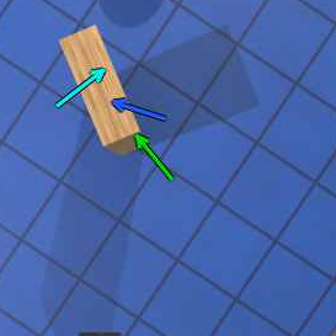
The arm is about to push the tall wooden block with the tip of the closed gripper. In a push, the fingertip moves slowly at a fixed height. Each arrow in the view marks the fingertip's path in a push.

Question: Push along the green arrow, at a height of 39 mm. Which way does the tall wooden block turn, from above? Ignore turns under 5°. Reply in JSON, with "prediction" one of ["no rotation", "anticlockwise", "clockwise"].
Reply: {"prediction": "no rotation"}

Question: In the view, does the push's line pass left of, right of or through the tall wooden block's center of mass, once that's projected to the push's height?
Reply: Through it

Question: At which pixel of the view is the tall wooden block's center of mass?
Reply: (110, 103)

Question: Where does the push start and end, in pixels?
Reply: From (171, 178) to (137, 136)
